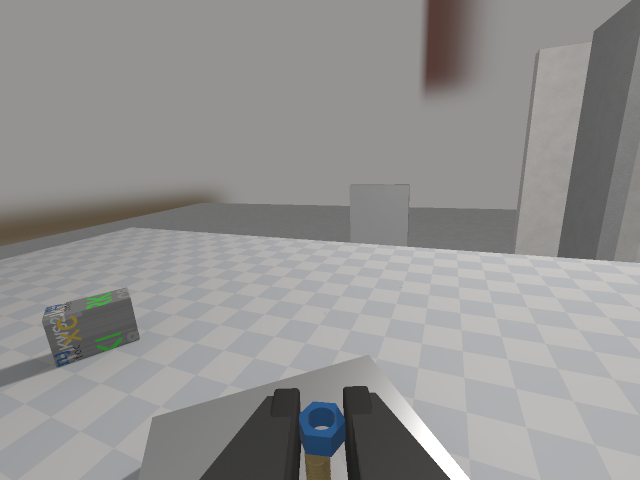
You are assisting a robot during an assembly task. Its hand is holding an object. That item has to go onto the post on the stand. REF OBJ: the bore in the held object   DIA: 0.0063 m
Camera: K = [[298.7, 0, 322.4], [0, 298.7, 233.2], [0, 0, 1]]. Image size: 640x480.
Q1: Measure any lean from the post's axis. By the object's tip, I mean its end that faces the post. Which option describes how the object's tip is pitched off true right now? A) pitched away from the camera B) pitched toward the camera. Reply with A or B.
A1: B
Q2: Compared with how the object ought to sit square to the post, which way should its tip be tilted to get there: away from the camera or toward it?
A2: Away from the camera
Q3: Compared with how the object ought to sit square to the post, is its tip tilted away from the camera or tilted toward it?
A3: Toward it
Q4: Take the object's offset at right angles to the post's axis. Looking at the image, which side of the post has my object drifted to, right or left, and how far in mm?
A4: Right, 1.3 mm
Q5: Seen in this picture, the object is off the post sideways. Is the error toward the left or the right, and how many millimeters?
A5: Toward the right, 1.3 mm
